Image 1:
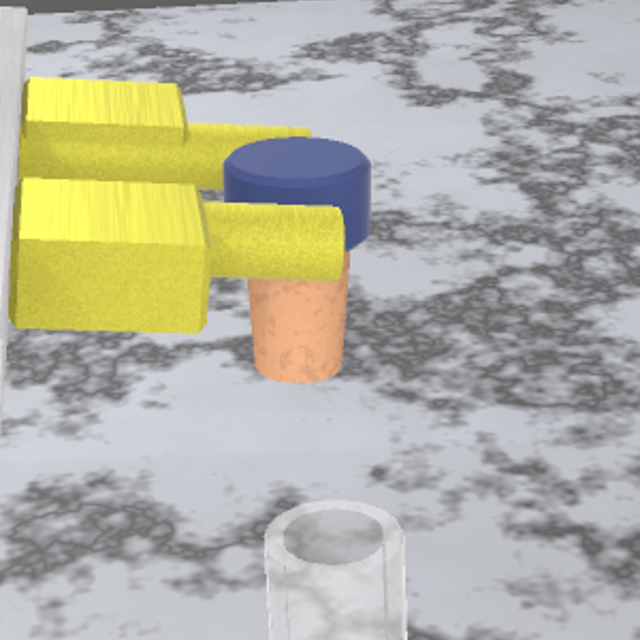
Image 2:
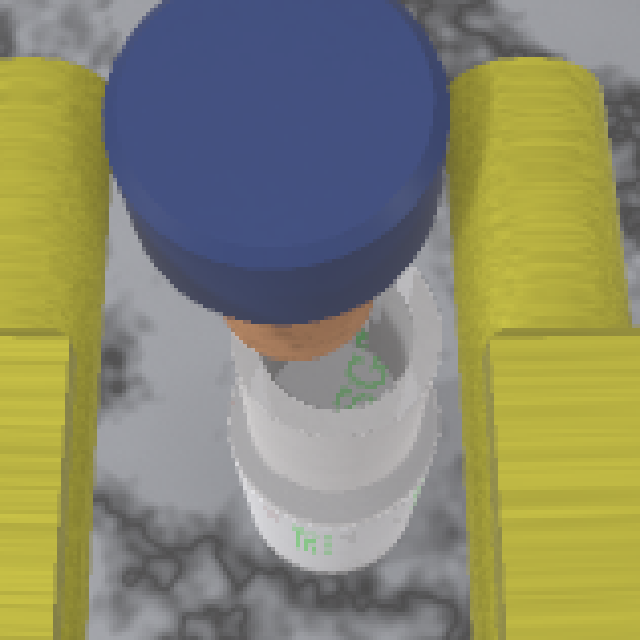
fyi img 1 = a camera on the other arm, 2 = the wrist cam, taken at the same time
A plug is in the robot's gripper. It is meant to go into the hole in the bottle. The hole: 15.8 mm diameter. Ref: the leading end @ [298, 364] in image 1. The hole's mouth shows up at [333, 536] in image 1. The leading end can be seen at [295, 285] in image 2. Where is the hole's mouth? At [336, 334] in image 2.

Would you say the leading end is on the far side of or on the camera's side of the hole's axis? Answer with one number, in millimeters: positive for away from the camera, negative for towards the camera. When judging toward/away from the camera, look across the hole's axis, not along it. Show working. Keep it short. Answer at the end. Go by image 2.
Image 2: leading end at [295, 285], hole at [336, 334]
Image 1: leading end at [298, 364], hole at [333, 536]
Let g be the gap along the axis, d the offset away from image 2's camera, and s the offset to the right in image 2
s ≈ -3.6 mm
In image 2 it looks 3.8 mm out along the axis: 0.27 g + 0.96 d + 0.04 s = 3.8
In image 1 it looks 25.3 mm out along the axis: 0.85 g + 0.06 d - 0.52 s = 25.3
Solving: g = 27.8 mm, d = -3.7 mm
Answer: -3.7
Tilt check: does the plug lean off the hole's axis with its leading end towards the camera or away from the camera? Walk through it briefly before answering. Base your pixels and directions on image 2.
If it were straight, the plug would be seen about 18° from end-on
It's seen about 20° from end-on
Its upper end leans 20 - 18 = 2° away from the camera, so its leading end points towards the camera
Answer: Towards
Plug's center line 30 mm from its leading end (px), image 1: [296, 175]
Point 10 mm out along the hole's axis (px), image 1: [330, 478]
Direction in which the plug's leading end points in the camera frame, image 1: [0.02, 0.96, 0.29]
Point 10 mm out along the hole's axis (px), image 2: [337, 305]
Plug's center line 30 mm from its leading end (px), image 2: [276, 120]
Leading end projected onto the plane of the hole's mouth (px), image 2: [301, 369]
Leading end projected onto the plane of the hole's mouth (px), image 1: [306, 526]
